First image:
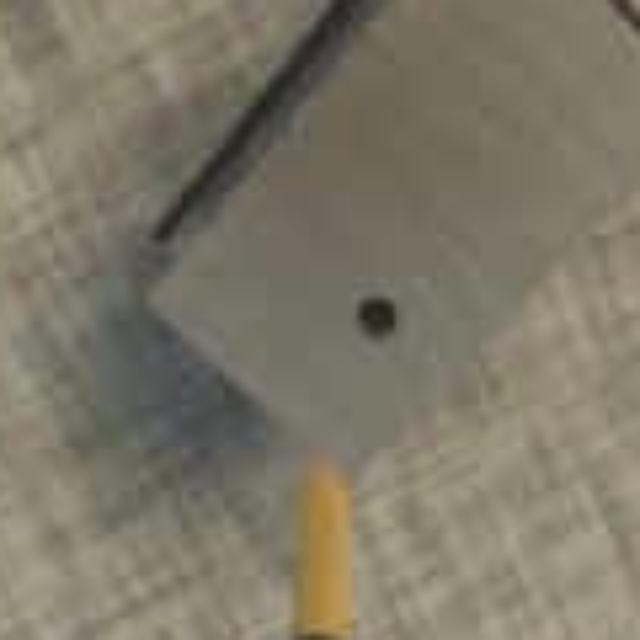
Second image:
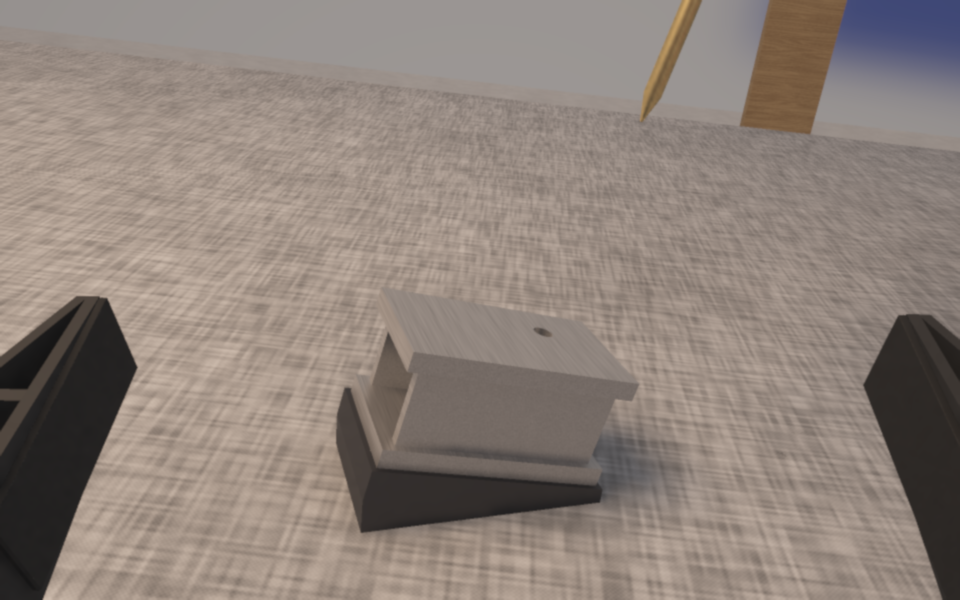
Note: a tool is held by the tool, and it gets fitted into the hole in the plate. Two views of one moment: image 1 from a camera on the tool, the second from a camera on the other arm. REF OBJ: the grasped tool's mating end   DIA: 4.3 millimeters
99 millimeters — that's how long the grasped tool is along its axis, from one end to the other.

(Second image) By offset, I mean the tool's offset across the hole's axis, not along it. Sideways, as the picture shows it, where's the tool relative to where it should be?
Too far right
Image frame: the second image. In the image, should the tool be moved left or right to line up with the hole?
Left
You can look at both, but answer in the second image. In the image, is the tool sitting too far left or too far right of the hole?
Right
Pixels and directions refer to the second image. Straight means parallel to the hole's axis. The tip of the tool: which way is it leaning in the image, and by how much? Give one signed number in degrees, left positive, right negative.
2°
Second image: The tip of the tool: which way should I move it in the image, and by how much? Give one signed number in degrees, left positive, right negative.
-2°
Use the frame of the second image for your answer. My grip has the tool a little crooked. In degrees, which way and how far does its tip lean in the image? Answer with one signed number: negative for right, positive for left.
2°
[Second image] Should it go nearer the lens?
No
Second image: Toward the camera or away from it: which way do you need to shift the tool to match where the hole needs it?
Away
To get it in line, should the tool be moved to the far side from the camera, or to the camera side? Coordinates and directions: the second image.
To the far side from the camera, 5.7 mm.
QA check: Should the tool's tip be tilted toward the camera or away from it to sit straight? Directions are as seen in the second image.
The tip should be tilted 8° away from the camera.
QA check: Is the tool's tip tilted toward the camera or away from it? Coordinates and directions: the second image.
The tip is tilted 8° toward the camera.
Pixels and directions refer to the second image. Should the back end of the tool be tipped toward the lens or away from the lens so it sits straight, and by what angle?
Toward the lens, 8°
